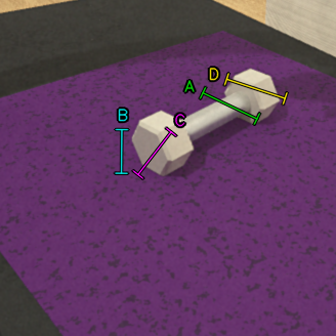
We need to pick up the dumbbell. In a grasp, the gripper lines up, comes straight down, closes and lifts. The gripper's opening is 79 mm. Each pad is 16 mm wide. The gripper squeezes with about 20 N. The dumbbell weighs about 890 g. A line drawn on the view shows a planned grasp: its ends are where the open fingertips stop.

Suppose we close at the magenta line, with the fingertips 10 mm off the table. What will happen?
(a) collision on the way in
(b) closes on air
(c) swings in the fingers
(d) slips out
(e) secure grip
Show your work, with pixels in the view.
Open fingertips: (138, 174) and (171, 131)
Way in: clear.
The fingers overlap it by 39 mm from their tips.
Width at the pads: 41 mm
Once gripped, the pads press on it about 10° from head-on.
Weight: about 890 g
Center of mass: (210, 118), 66 mm horizontally from the middle of where it's gripped
That's more twist than the pads can resist.
Answer: c
